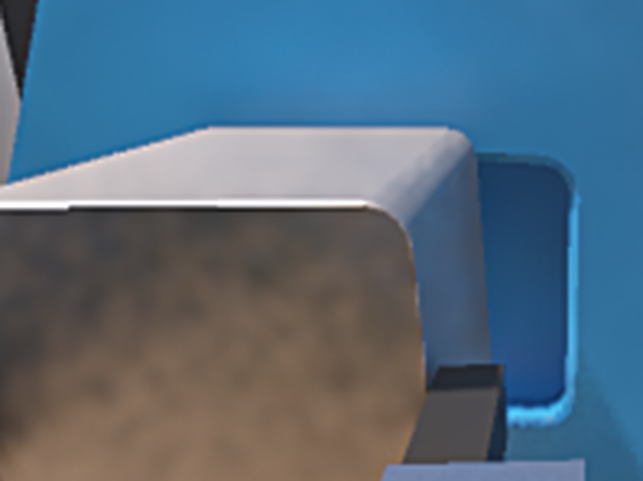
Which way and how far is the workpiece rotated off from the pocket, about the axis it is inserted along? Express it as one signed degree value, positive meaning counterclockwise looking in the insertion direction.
+3°
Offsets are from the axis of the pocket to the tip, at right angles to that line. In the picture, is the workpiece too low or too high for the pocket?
It's too high in the picture.
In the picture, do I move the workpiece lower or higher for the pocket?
Move it lower in the picture.
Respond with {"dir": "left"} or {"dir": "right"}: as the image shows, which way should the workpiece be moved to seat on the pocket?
{"dir": "right"}
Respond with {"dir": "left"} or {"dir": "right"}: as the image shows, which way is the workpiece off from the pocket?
{"dir": "left"}
